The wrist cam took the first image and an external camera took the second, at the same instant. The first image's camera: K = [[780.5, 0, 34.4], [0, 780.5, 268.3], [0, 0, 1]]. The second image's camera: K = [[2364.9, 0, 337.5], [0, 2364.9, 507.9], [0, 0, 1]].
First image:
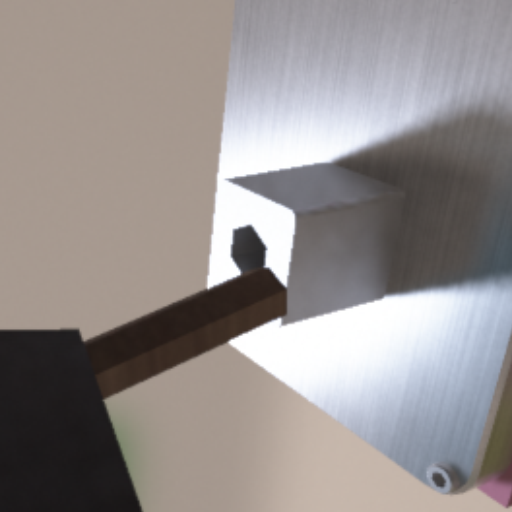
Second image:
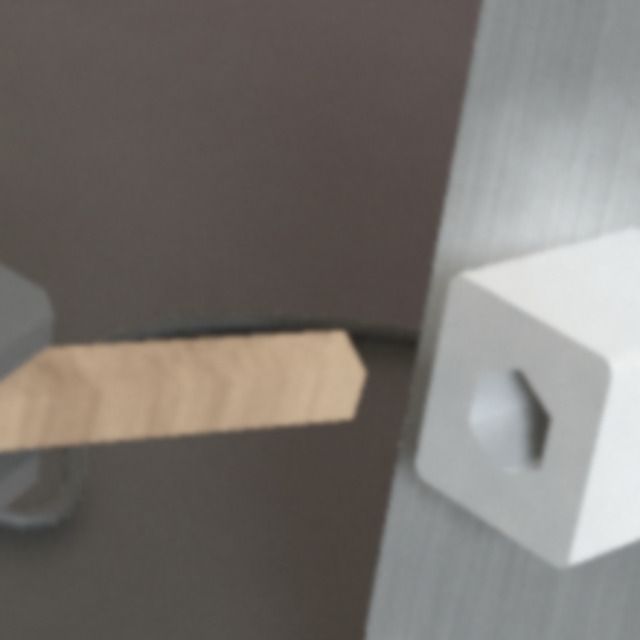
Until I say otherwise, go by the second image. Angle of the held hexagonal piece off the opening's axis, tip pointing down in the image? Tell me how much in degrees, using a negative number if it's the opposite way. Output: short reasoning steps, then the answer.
Tip at (334, 376)
30 mm back along its center line: (108, 393)
If it were straight, that would be at (105, 442)
The difference has a component of 45.9 px up in the image
At about 10.51 px/mm, that's 45.9 / 10.51 = 4.4 mm
Its back end leans asin(4.4 / 30) = 8° that way, so its tip points down in the image
Answer: 8
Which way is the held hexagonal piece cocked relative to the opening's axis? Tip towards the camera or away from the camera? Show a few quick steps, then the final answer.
If it were straight, the held hexagonal piece would be seen about 50° from end-on
It's seen about 46° from end-on
Its back end leans 50 - 46 = 4° towards the camera, so its tip points away from the camera
Answer: Away
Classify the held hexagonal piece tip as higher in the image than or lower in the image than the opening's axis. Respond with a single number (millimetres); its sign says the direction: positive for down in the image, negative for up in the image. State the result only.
-9.6
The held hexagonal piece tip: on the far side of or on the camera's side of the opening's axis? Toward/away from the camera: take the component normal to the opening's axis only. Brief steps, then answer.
The second image: tip at (334, 376), opening at (509, 421)
The first image: tip at (271, 290), opening at (248, 252)
Let g be the gap along the axis, d the offset away from the second image's camera, and s the offset downward in the second image
s ≈ -9.6 mm
In the second image it looks 15.8 mm out along the axis: 0.72 g + 0.7 d + 0.02 s = 15.8
In the first image it looks -2.3 mm out along the axis: 0.79 g - 0.6 d + 0.09 s = -2.3
Solving: g = 8.7 mm, d = 13.9 mm
Answer: Far side
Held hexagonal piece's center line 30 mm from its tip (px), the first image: (125, 355)
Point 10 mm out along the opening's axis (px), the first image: (206, 261)
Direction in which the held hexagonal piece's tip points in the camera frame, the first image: [0.88, -0.34, 0.33]
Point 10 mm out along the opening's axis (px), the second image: (440, 443)
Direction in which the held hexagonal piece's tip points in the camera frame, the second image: [0.71, -0.09, 0.69]
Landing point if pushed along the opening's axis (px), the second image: (395, 359)
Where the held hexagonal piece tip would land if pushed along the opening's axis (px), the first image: (309, 281)
